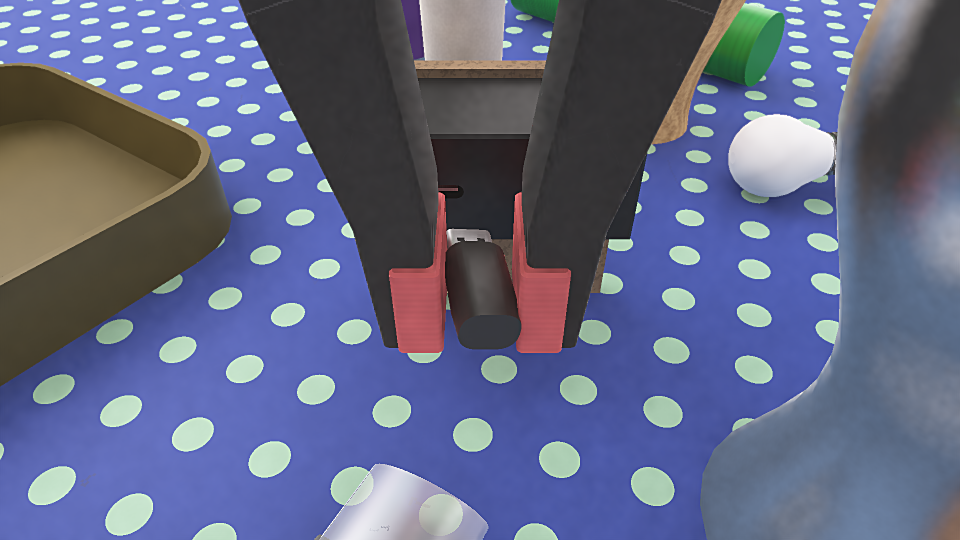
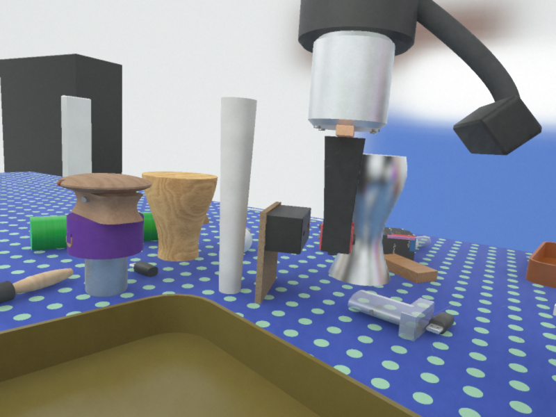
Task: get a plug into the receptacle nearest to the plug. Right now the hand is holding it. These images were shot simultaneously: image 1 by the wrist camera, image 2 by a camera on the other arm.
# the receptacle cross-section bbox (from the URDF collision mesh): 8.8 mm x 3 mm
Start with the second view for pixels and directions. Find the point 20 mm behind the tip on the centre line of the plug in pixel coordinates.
(347, 238)
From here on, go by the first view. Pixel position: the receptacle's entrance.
(440, 191)
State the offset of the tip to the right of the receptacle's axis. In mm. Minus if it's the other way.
+5.4
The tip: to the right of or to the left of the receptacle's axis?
Right
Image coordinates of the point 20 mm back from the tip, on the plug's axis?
(485, 310)
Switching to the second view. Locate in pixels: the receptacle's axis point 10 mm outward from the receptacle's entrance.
(318, 234)
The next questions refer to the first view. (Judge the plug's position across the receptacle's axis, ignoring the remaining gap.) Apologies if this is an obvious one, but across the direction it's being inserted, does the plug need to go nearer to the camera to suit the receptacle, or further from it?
nearer
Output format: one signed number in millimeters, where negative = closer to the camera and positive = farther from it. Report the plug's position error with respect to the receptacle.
2.4
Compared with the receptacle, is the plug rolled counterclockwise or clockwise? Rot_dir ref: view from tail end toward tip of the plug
Clockwise
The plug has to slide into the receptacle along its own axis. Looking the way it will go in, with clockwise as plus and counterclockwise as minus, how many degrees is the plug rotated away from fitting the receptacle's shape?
+9°
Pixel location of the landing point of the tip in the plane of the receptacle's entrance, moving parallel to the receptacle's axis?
(468, 203)
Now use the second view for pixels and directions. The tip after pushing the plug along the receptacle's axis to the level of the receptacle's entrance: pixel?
(304, 235)
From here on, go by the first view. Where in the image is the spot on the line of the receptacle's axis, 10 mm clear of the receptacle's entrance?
(437, 223)
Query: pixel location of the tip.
(467, 234)
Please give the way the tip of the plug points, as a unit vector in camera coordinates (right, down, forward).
[-0.15, -0.65, 0.75]
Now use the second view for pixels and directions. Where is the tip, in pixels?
(318, 236)
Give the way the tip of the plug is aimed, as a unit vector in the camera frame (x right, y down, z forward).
[-1.00, -0.07, 0.03]
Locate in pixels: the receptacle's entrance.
(303, 233)
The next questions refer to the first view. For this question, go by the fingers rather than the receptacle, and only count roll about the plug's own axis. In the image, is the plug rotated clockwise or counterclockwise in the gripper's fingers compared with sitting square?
clockwise
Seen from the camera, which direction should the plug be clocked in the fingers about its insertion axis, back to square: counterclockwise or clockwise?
counterclockwise
